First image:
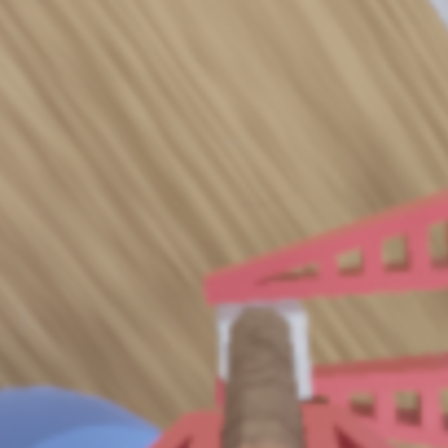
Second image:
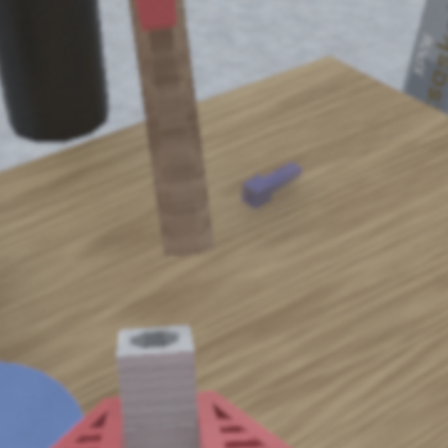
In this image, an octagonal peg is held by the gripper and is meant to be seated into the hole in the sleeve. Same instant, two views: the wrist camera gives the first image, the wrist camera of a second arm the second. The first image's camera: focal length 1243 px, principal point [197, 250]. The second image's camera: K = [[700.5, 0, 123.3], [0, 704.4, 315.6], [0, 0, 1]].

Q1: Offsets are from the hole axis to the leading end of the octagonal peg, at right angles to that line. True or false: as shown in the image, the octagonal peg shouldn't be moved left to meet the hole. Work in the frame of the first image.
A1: True
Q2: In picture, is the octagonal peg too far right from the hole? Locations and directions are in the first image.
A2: No
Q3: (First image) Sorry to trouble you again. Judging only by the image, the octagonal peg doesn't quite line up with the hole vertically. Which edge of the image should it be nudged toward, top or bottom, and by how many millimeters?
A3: Bottom, 7.9 mm
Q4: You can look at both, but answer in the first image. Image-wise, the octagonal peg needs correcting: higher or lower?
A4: Lower
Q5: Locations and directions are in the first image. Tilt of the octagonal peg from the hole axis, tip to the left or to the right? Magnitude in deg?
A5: right, 2 degrees
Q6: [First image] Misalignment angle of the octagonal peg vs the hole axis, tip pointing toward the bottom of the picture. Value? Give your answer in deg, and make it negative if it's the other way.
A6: -4
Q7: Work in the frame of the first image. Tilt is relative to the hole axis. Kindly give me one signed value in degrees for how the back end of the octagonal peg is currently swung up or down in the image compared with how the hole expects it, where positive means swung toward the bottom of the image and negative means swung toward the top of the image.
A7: +4°
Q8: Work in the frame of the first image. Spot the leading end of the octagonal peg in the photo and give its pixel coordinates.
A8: [260, 337]
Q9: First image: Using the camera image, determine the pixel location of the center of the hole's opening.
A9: [264, 360]
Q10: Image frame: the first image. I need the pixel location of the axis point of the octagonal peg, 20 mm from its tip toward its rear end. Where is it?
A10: [261, 378]
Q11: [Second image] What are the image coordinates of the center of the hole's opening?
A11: [154, 338]
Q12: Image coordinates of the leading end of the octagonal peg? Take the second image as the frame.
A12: [188, 250]
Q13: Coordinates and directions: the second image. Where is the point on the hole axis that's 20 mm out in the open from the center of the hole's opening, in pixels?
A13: [146, 240]
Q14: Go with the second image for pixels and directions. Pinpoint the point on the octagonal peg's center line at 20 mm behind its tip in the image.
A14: [175, 145]
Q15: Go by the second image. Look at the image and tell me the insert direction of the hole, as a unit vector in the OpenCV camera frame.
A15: [0.09, 0.95, 0.29]
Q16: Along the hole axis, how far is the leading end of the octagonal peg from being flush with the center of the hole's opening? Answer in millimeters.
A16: 17.2 mm
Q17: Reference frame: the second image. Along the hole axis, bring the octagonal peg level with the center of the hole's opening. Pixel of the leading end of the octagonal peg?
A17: [194, 334]
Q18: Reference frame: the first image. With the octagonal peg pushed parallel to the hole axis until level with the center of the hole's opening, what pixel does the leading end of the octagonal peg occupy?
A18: [255, 315]
